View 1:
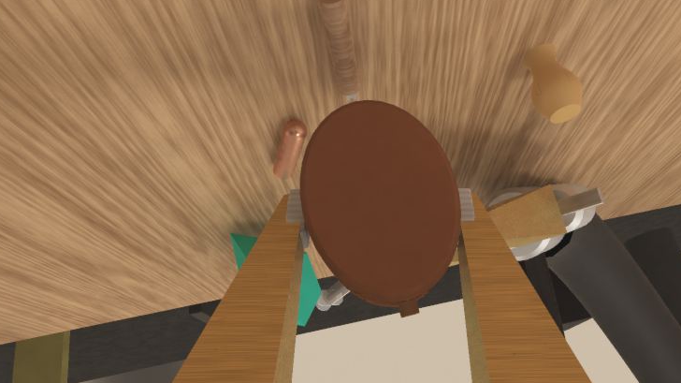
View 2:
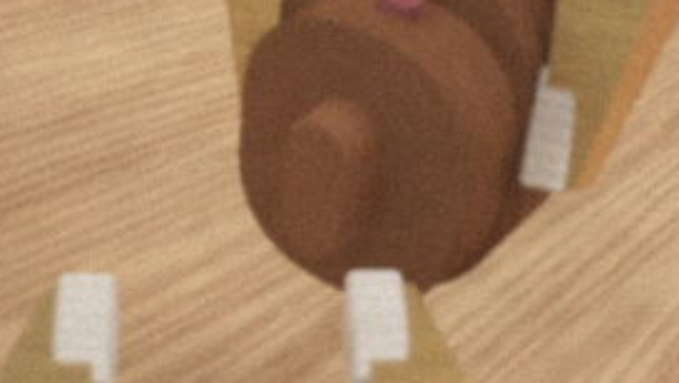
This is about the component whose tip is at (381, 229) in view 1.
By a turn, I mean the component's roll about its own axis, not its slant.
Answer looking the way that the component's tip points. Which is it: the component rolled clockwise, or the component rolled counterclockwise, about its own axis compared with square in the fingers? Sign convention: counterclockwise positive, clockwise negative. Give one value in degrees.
14
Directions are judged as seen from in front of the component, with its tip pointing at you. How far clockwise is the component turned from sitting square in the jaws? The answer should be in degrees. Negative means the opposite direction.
14
